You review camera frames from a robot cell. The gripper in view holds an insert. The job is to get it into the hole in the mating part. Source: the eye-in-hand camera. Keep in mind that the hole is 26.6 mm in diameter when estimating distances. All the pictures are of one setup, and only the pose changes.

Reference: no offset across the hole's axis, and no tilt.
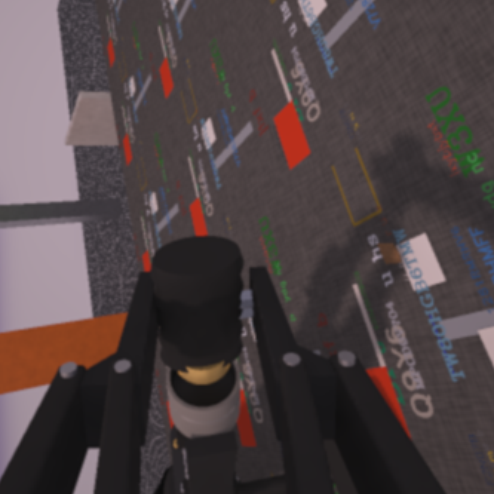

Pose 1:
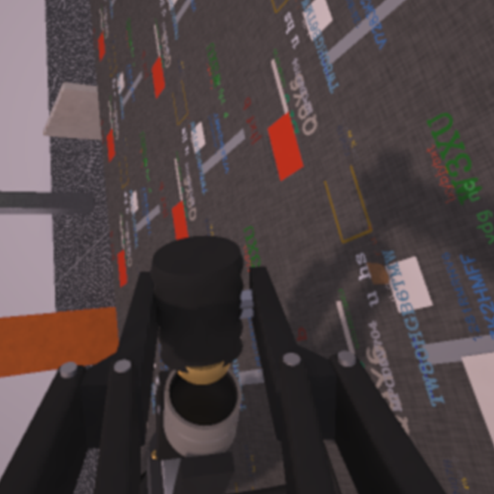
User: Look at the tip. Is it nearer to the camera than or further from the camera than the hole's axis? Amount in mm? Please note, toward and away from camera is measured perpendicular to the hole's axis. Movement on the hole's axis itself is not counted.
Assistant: Further, 7.6 mm

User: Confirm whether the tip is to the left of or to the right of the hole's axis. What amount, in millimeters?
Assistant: Left, 1.8 mm

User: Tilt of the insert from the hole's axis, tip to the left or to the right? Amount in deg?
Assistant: Right, 5.5°

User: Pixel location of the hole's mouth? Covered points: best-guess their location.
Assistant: (203, 391)

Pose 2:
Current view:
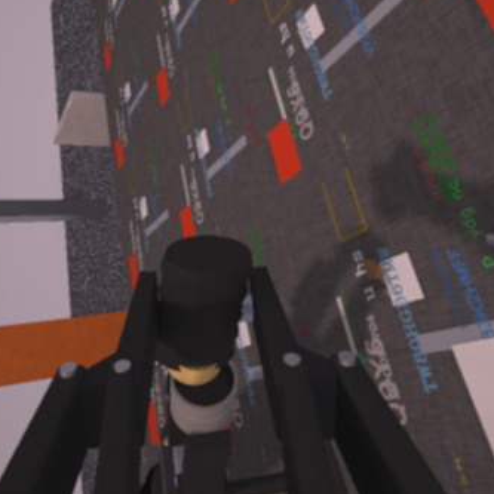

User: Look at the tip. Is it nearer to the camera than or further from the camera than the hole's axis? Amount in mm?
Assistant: Nearer, 12.7 mm

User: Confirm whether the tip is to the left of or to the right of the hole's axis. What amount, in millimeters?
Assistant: Left, 5.3 mm

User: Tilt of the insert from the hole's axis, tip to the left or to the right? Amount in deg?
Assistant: Left, 4.9°

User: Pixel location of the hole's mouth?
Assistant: (204, 376)

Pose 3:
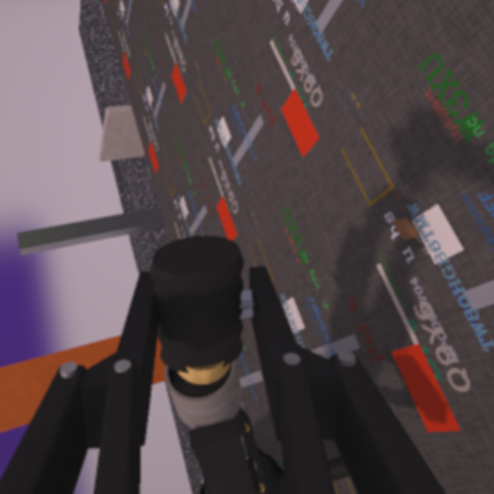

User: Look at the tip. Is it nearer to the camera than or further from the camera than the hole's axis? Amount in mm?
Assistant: Nearer, 6.7 mm

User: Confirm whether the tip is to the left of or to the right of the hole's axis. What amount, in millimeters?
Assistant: Right, 2.0 mm

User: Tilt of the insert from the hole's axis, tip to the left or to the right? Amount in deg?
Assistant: Left, 8.4°

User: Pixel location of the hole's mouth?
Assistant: (199, 366)
